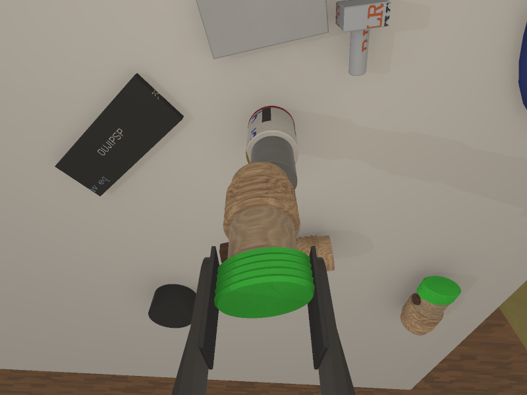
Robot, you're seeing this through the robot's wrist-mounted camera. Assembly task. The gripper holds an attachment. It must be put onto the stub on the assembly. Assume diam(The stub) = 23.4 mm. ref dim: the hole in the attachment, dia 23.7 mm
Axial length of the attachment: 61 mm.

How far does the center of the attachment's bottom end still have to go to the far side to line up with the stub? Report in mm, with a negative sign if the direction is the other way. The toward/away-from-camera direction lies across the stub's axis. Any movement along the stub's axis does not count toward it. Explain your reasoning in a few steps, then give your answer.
Leading end at [260, 185], stub at [273, 182]
Gap along the axis ≈ 2.4 mm
Pushed straight on, it lands at [260, 182]
Its miss has a component of 0.1 px to the far side
Scale that way ≈ 1.67 px/mm
Offset = 0.1 / 1.67 = 0.1 mm
=> -0.1

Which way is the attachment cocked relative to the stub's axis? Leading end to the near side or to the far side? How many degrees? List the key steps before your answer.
Leading end at [260, 185]
50 mm back along its center line: [263, 272]
If it were straight, that would be at [258, 270]
The difference has a component of 2.2 px to the far side
At about 1.78 px/mm, that's 2.2 / 1.78 = 1.2 mm
Its back end leans asin(1.2 / 50) = 1° that way, so its leading end points to the near side
=> near side, 1 degree

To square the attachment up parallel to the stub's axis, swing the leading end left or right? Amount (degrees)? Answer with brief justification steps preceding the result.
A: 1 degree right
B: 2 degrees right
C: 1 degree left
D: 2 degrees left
Leading end at [260, 185]
50 mm back along its center line: [263, 272]
If it were straight, that would be at [258, 270]
The difference has a component of 4.7 px right
At about 2.83 px/mm, that's 4.7 / 2.83 = 1.7 mm
Its back end leans asin(1.7 / 50) = 2° that way, so its leading end points left
=> B

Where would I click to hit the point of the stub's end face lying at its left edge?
[249, 182]

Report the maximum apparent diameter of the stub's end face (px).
48 px

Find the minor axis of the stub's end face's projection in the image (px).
39 px

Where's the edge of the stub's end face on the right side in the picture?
[297, 182]

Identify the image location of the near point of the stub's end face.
[273, 162]

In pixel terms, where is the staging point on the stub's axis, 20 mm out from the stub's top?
[274, 209]

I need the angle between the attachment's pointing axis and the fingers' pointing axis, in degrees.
7 degrees

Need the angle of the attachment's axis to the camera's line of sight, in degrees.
38 degrees

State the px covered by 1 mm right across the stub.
2.1

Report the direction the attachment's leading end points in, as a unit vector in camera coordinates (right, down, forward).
[-0.03, -0.64, 0.76]

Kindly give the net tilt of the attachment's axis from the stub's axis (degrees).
2 degrees
